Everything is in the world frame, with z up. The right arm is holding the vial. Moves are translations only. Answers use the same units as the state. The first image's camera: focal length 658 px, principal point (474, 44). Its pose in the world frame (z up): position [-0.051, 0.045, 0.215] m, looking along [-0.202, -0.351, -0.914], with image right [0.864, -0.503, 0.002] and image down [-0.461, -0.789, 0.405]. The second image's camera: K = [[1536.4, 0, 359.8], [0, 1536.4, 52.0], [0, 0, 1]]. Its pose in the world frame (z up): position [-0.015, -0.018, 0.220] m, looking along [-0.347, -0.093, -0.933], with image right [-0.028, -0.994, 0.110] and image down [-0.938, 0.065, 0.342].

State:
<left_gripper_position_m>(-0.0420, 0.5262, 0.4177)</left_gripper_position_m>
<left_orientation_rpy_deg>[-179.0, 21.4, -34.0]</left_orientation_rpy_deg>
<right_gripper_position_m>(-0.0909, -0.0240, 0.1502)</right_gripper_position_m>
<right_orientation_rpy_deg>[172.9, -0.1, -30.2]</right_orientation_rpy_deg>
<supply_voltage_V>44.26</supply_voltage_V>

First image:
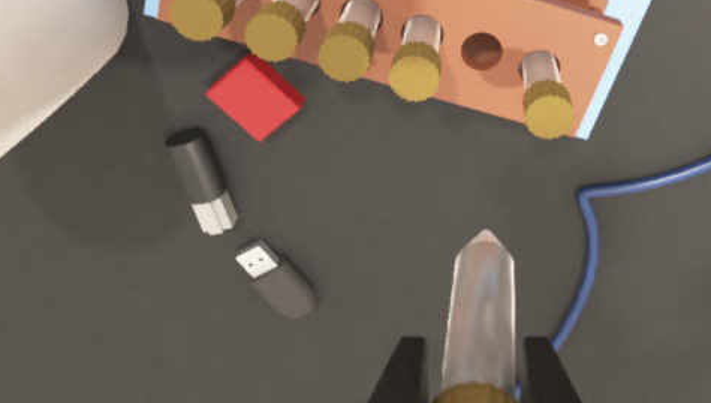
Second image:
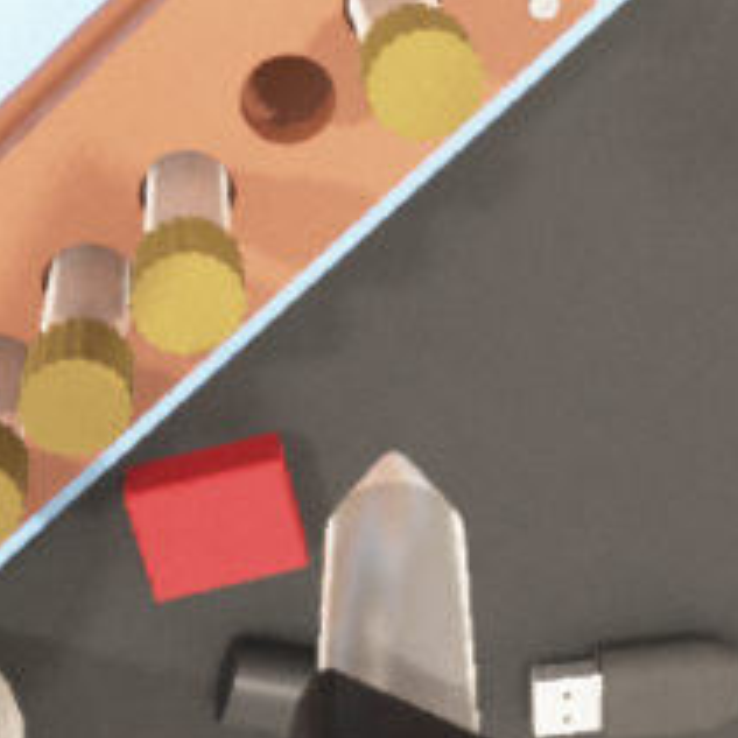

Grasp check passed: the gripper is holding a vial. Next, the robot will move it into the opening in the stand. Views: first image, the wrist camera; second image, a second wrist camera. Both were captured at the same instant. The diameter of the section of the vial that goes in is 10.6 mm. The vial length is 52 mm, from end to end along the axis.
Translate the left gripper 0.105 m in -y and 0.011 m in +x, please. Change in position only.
(0.0110, -0.1050, 0.0000)

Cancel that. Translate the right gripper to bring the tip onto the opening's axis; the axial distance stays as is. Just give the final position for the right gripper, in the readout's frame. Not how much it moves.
(-0.0887, -0.0203, 0.1502)
